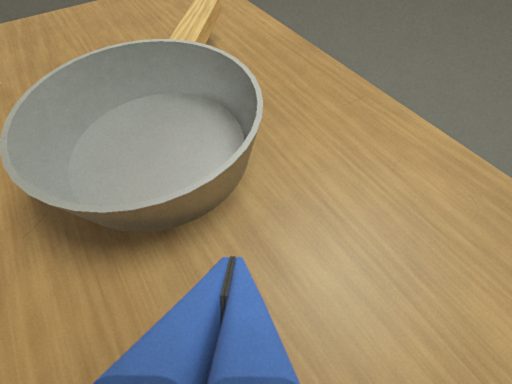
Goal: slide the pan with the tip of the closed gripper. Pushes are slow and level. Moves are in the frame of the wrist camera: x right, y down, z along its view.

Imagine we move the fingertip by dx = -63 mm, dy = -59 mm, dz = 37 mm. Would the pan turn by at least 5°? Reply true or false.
true

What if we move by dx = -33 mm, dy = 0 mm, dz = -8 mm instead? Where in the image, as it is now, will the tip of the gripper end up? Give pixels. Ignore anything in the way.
[149, 280]

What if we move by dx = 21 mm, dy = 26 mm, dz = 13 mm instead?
[278, 319]
